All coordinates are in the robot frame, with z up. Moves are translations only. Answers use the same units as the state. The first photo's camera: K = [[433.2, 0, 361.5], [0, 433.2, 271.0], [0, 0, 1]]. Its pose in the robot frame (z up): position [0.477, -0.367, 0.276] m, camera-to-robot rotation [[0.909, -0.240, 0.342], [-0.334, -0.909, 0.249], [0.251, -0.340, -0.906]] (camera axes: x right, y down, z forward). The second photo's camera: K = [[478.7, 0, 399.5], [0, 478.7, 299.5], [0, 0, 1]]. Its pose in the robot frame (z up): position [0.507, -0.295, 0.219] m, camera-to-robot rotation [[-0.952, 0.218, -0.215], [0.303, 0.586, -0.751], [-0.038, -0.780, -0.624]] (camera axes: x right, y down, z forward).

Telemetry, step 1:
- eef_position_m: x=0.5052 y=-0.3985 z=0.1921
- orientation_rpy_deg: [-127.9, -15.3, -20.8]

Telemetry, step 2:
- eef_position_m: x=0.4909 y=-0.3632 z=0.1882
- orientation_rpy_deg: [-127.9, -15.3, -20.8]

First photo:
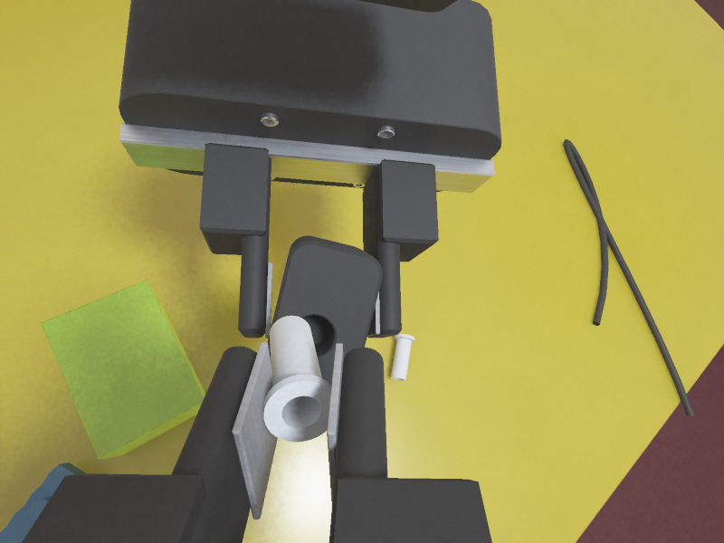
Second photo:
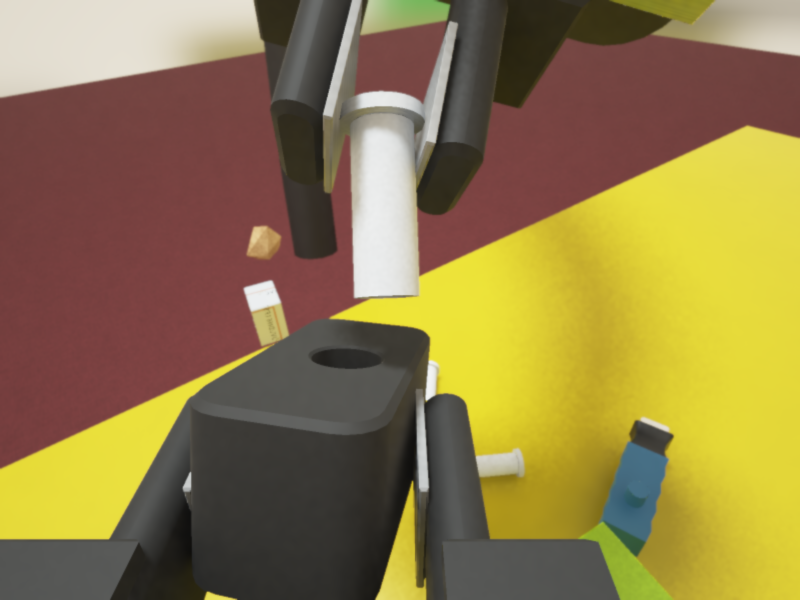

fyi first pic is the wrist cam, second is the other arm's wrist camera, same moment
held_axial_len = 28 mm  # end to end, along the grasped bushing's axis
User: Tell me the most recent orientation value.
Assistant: [-127.9, -15.3, -20.8]
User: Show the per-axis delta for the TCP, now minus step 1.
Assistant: x=-0.0143 y=0.0353 z=-0.0039
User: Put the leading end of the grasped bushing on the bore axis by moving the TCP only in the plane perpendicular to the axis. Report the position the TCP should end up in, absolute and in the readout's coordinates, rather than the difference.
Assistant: x=0.4955 y=-0.3683 z=0.1871
